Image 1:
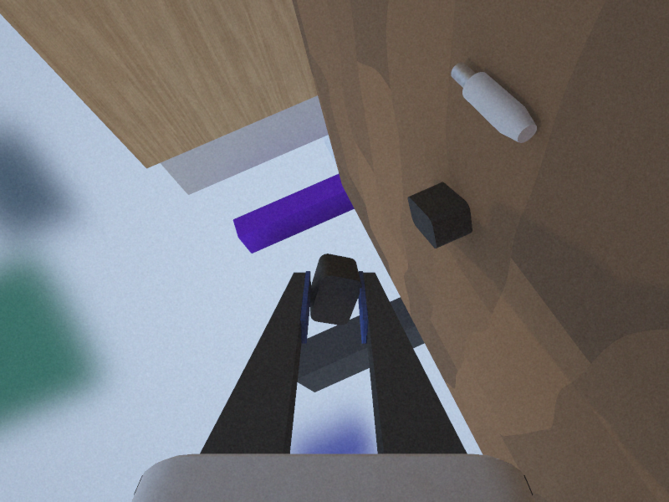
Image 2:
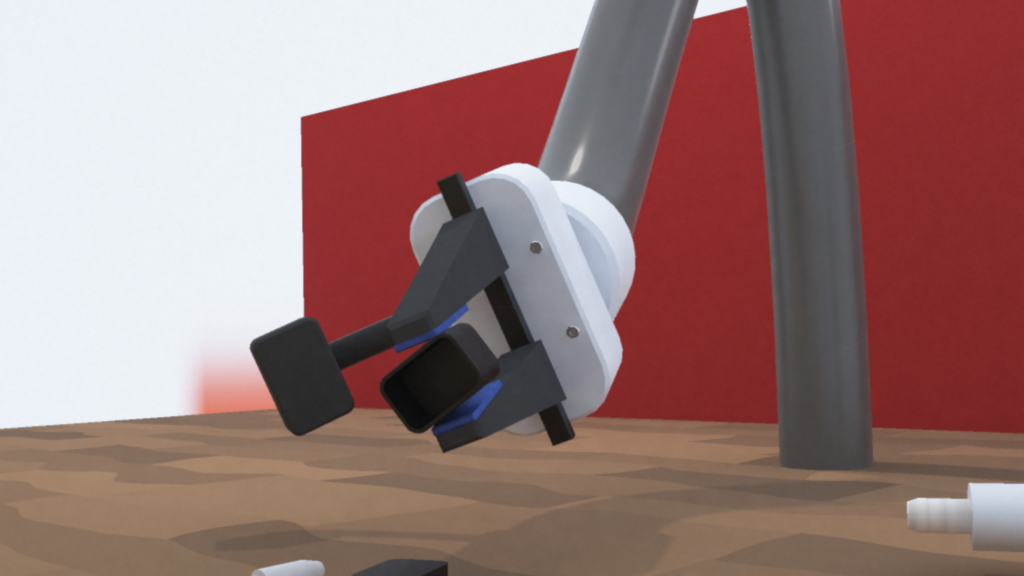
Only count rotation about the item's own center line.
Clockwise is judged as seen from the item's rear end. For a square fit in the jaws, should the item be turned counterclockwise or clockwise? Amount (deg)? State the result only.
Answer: 16° counterclockwise
